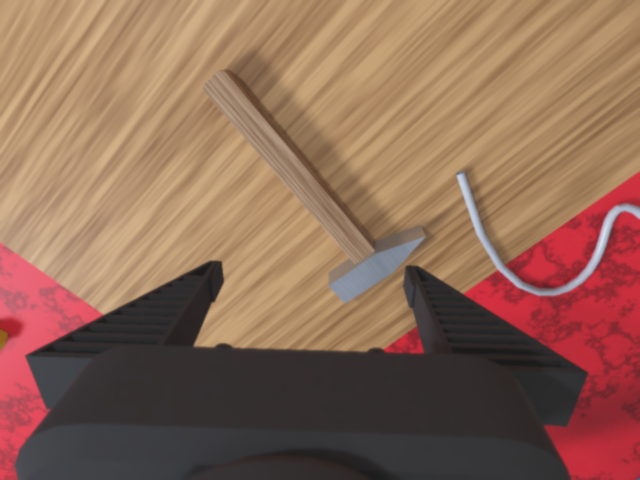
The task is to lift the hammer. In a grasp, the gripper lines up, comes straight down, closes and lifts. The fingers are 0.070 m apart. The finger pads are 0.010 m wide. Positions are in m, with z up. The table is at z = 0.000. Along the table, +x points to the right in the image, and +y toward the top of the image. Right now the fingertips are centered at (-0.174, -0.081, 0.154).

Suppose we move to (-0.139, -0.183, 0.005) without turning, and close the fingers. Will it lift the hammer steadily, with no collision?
No
